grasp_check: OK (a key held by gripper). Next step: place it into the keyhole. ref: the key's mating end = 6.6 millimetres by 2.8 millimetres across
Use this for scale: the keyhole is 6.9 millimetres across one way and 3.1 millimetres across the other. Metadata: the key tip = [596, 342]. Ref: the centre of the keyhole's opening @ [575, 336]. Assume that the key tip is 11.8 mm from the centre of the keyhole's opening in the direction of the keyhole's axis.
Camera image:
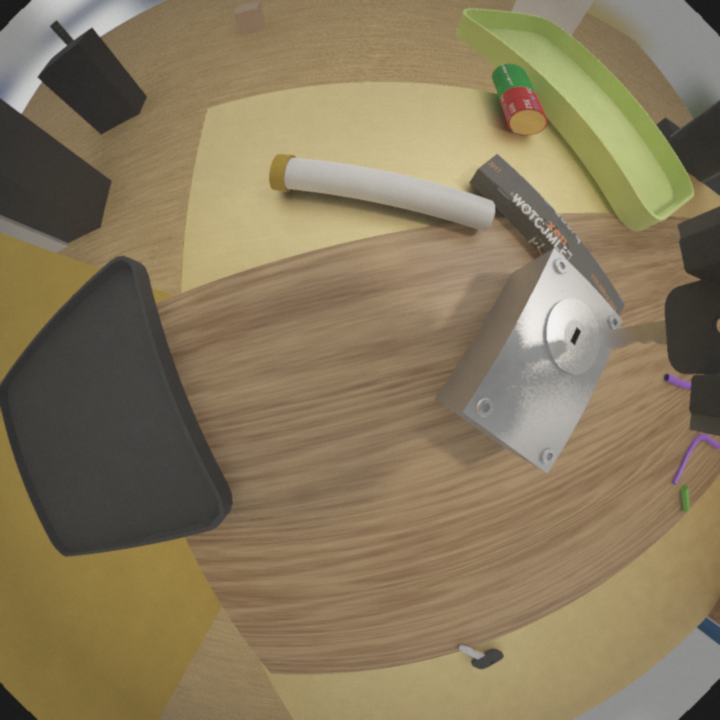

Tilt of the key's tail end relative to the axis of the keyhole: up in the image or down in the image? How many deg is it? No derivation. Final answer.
2 deg up
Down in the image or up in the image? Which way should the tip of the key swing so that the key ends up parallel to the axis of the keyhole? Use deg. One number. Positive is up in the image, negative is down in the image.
+2
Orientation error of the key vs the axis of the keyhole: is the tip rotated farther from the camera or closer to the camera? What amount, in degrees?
1 deg closer
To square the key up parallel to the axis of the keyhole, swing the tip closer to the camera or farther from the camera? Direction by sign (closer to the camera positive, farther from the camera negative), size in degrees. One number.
-1
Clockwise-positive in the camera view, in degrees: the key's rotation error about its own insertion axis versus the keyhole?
-34°
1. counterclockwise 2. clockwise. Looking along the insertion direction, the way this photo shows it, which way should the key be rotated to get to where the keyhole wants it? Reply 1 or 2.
2
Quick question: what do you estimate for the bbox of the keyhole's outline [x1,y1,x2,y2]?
[569, 326, 581, 345]
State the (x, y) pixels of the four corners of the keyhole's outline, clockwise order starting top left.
[576, 326], [581, 331], [574, 345], [569, 341]
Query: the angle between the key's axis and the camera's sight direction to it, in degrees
47
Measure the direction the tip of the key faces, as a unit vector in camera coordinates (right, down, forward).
[-0.01, 0.05, 1.00]
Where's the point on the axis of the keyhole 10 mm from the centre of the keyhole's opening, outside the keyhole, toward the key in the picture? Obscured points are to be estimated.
[592, 334]
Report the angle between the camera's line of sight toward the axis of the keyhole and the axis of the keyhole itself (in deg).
42
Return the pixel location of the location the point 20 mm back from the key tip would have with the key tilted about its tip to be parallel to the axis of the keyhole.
[638, 339]
